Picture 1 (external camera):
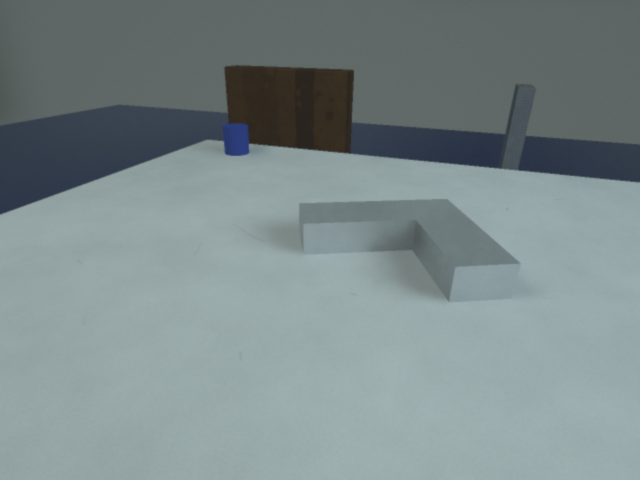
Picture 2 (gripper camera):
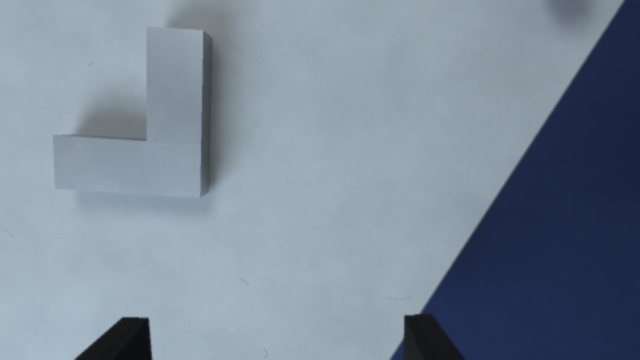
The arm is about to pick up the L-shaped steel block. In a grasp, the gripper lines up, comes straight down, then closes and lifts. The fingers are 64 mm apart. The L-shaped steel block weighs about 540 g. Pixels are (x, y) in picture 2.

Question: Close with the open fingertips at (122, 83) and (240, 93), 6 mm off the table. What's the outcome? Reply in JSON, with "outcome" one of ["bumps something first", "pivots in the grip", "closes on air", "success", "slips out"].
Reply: {"outcome": "success"}
